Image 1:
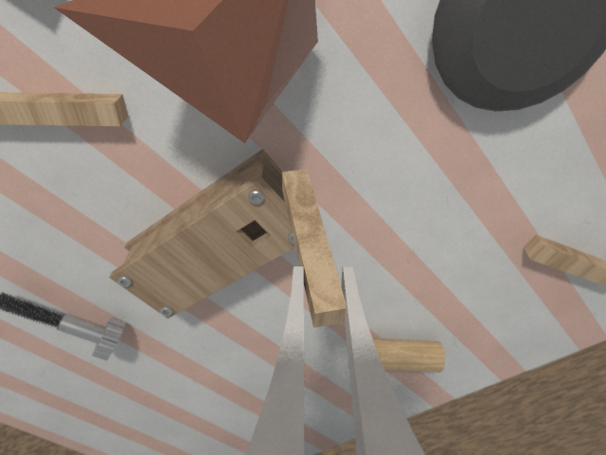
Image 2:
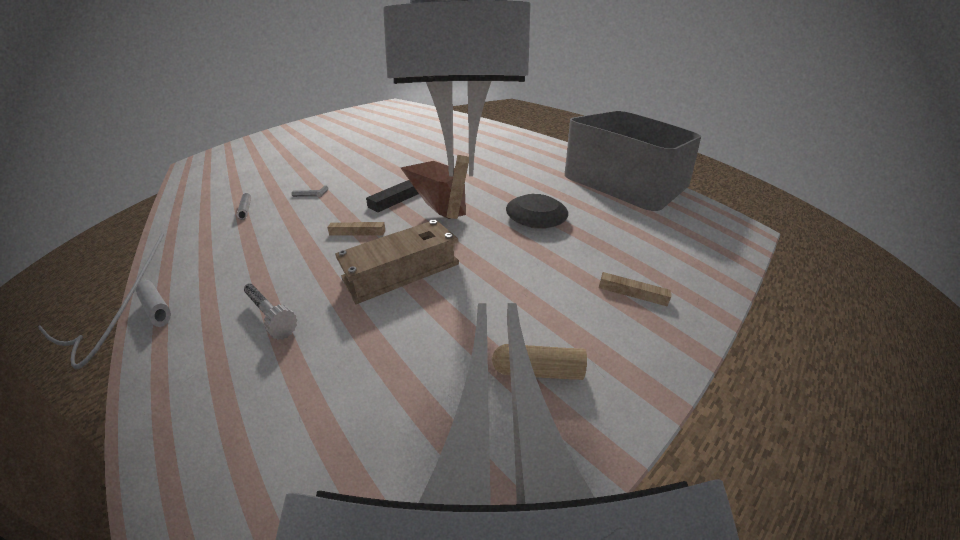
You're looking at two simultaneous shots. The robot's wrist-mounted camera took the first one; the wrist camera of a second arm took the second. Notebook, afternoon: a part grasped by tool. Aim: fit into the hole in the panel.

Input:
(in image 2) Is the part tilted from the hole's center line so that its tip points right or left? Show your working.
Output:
Tip at (452, 214)
50 mm back along its center line: (461, 168)
If it were straight, that would be at (450, 161)
The difference has a component of 9.4 px right
At about 1.25 px/mm, that's 9.4 / 1.25 = 7.5 mm
Its back end leans asin(7.5 / 50) = 9° that way, so its tip points left
Final answer: left
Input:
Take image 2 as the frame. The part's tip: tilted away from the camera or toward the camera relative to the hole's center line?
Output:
away
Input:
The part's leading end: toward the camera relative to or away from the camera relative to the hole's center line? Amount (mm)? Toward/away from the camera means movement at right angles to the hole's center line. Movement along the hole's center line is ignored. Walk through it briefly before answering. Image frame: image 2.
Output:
Image 2: tip at (452, 214), hole at (426, 235)
Image 1: tip at (294, 179), hole at (253, 233)
Let g be the gap along the axis, d the offset away from image 2's camera, and s the offset to the right in image 2
s ≈ 23.0 mm
In image 2 it looks 16.2 mm out along the axis: 0.86 g + 0.51 d - 0.02 s = 16.2
In image 1 it looks -23.2 mm out along the axis: 0.64 g - 0.73 d - 0.26 s = -23.2
Solving: g = 3.5 mm, d = 26.7 mm
Final answer: away, 26.7 mm
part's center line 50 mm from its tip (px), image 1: (322, 290)
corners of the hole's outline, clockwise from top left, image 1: (235, 231), (254, 219), (271, 235), (252, 247)
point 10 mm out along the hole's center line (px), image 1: (251, 248)
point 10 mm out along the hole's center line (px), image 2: (425, 224)
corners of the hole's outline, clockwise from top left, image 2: (417, 234), (429, 230), (435, 236), (423, 240)
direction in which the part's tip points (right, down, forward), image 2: [-0.19, 0.62, 0.76]
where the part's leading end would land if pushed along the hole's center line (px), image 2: (452, 218)
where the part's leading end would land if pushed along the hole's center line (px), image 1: (294, 174)
